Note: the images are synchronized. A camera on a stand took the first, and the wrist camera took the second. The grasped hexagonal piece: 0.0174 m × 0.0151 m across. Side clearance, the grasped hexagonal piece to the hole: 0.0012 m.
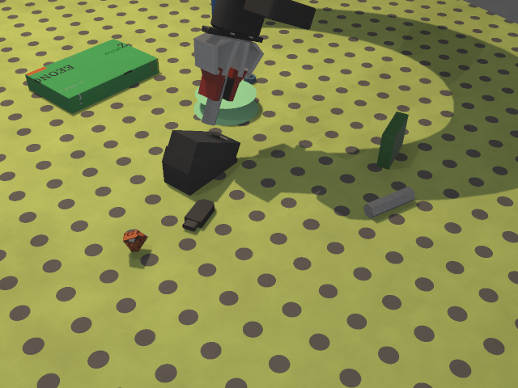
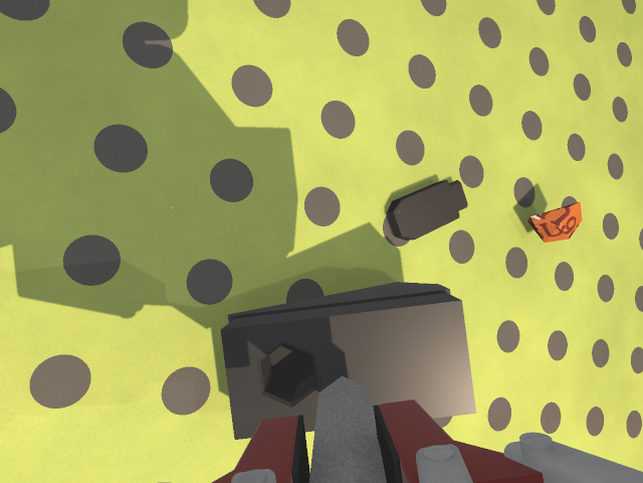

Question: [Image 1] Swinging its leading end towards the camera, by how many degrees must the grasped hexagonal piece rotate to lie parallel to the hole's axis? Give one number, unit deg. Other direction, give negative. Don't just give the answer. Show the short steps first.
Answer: If it were straight, the grasped hexagonal piece would be seen about 79° from end-on
It's seen about 81° from end-on
Its back end leans 81 - 79 = 2° farther from the camera, so its leading end points closer to the camera
So: -2
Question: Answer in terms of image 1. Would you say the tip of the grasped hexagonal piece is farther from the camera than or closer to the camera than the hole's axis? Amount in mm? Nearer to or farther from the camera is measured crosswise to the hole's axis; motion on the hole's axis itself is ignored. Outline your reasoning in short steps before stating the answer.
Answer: Image 1: leading end at [208, 123], hole at [219, 137]
Image 2: leading end at [345, 404], hole at [287, 374]
Let g be the gap along the axis, d the offset away from image 1's camera, and s the offset to the right in image 1
s ≈ -16.2 mm
In image 1 it looks 11.2 mm out along the axis: 0.98 g + 0.2 d = 11.2
In image 2 it looks 1.9 mm out along the axis: 0.33 g + 0.85 d - 0.42 s = 1.9
Solving: g = 13.7 mm, d = -11.1 mm
So: Closer, 11.1 mm
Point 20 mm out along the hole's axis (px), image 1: [224, 120]
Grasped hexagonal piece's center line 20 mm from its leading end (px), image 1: [212, 106]
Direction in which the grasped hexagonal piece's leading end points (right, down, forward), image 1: [-0.27, 0.93, 0.24]
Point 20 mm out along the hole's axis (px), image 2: [279, 396]
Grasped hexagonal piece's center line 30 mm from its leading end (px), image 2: [348, 461]
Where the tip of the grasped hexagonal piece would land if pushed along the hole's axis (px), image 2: [344, 388]
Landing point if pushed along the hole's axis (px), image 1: [204, 134]
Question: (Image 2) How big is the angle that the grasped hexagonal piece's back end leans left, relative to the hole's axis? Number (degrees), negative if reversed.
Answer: -1
